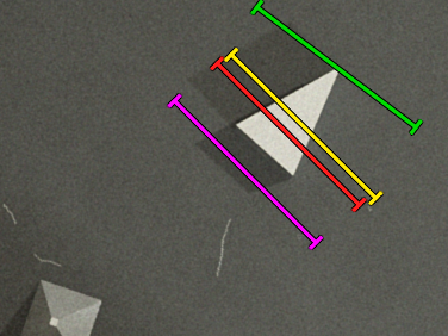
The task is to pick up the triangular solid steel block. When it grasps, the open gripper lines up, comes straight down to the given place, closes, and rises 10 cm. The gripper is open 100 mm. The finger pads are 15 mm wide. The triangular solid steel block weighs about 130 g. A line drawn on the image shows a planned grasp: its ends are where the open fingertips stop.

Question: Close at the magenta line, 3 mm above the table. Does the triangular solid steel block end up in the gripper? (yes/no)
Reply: no
